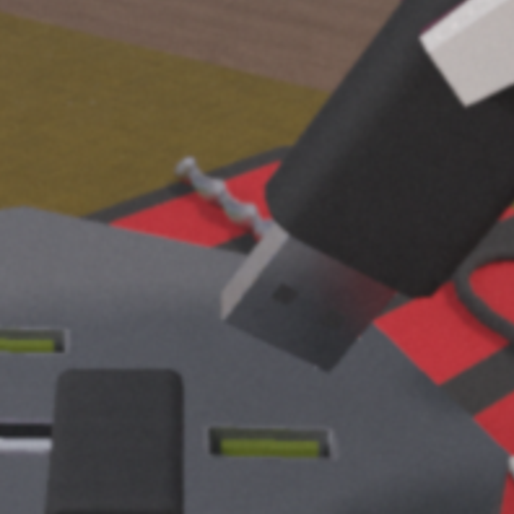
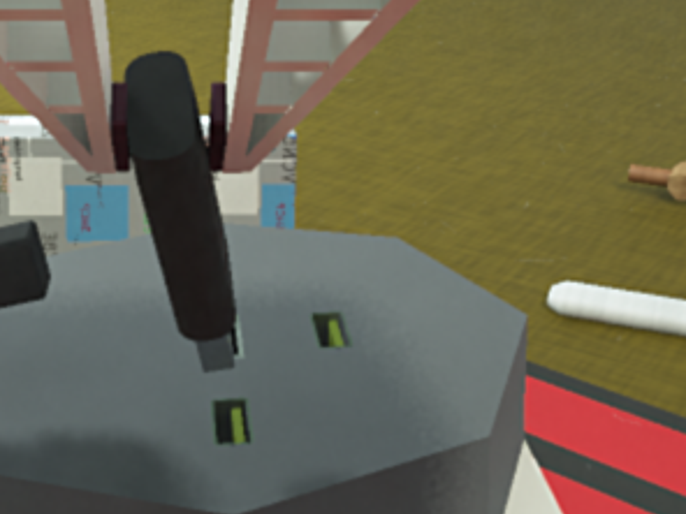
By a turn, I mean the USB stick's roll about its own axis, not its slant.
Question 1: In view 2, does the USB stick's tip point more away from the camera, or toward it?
away
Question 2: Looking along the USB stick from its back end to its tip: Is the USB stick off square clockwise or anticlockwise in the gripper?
anticlockwise
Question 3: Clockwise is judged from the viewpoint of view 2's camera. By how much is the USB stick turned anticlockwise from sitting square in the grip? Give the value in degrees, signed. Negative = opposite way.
4
